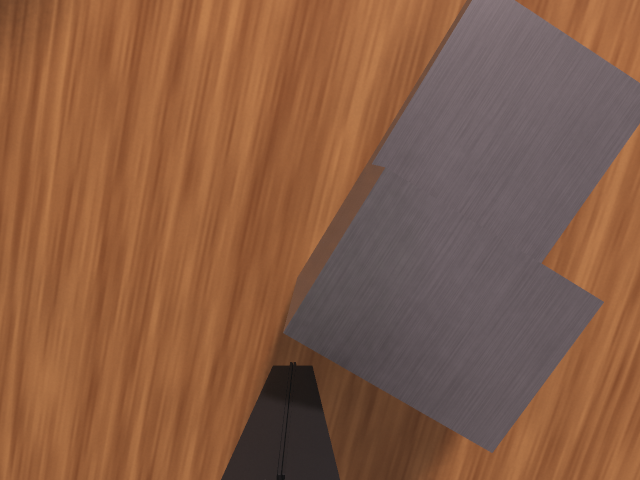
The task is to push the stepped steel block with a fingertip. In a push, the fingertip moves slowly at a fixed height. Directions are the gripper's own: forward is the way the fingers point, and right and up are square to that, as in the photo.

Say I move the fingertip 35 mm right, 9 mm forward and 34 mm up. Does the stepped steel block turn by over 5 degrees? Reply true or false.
false

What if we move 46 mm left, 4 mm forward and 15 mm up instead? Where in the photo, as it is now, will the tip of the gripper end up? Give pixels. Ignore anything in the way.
(126, 331)

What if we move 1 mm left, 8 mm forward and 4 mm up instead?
(293, 355)

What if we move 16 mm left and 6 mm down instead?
(239, 403)
